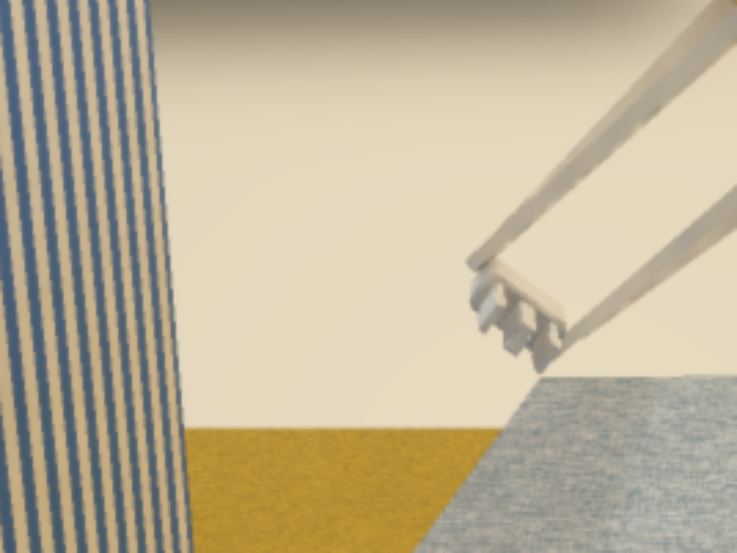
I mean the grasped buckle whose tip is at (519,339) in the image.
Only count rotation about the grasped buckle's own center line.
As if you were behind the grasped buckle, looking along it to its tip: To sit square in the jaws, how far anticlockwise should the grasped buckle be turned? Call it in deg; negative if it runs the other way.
12

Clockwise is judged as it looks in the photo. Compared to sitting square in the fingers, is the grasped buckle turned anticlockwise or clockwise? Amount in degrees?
anticlockwise, 12°
